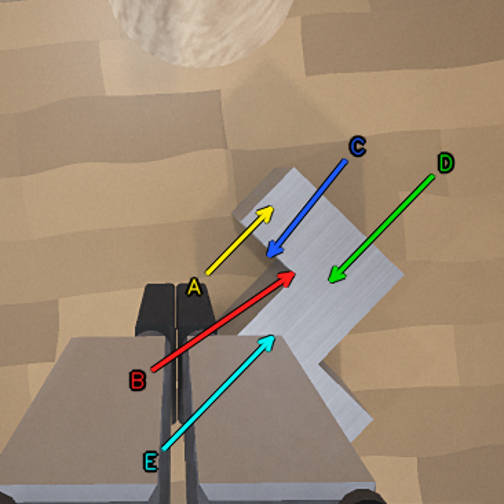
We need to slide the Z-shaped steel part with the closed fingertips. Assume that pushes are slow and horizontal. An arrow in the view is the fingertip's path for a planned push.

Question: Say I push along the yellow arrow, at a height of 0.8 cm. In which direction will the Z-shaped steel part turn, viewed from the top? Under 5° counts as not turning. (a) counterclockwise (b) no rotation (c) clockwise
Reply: c
